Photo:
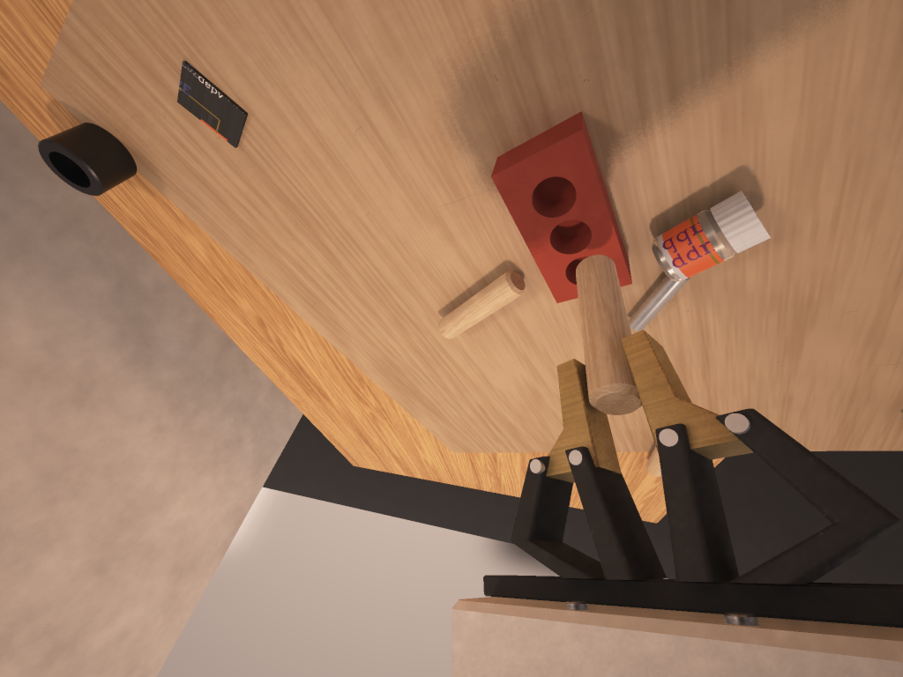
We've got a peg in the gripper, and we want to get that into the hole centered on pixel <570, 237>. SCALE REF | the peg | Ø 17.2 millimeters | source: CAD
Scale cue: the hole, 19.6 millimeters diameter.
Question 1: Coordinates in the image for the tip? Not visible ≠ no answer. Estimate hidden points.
(594, 268)

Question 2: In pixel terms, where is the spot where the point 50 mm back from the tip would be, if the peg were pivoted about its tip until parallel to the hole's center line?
(598, 350)

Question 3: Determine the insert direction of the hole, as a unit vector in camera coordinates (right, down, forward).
[0.23, -0.75, 0.62]

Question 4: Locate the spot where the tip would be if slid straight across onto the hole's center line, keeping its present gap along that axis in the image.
(569, 257)

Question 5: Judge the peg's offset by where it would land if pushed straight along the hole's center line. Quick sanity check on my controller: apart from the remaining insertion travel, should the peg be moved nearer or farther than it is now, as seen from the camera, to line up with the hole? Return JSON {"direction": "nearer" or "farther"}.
{"direction": "nearer"}

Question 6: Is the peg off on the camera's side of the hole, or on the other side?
the other side

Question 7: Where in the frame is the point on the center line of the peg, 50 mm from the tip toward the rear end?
(608, 347)

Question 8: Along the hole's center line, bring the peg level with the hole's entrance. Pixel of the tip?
(593, 247)

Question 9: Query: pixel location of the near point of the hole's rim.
(569, 220)

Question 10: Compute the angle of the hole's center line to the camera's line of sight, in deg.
33°

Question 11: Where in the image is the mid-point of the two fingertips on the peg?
(607, 357)

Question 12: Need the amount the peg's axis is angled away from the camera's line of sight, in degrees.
36°

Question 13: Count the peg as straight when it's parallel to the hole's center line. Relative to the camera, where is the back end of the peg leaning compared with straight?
Toward the camera

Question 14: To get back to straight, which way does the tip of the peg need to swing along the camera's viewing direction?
Toward the camera

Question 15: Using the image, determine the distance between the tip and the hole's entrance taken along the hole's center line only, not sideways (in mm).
16 mm
